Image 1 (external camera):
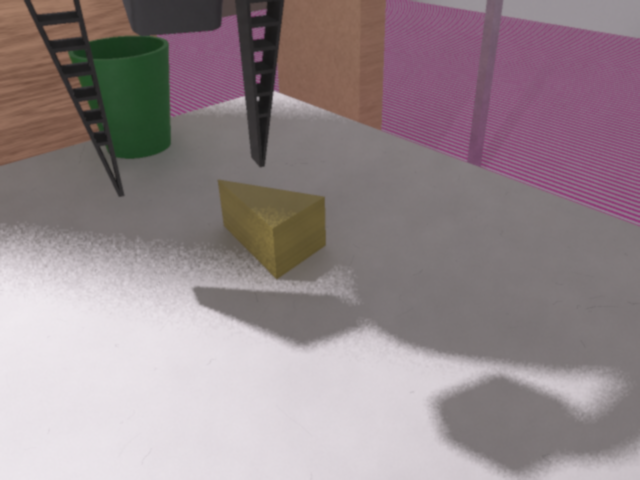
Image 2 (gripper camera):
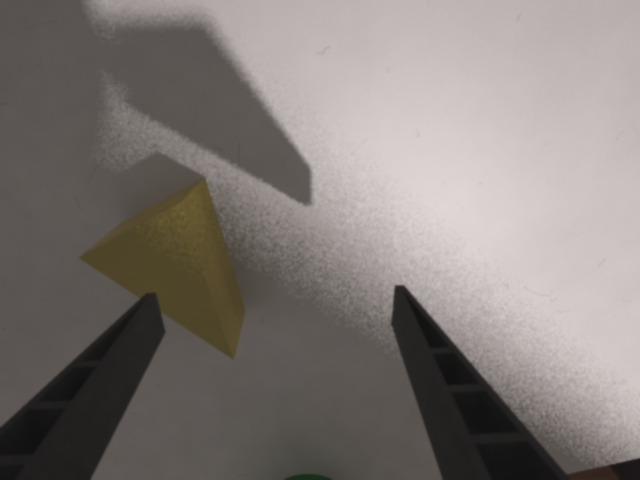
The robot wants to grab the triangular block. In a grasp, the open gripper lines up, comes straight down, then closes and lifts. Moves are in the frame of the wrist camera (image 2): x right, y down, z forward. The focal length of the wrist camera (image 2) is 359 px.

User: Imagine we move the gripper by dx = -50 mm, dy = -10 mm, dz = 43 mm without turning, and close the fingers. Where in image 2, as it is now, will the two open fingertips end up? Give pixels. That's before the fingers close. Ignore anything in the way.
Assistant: (88, 268) and (256, 263)

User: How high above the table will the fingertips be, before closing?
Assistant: 18 mm

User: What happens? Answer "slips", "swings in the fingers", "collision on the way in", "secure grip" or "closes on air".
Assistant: secure grip

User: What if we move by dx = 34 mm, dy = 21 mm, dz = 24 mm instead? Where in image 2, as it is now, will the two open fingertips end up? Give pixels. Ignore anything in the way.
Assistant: (281, 357) and (469, 350)
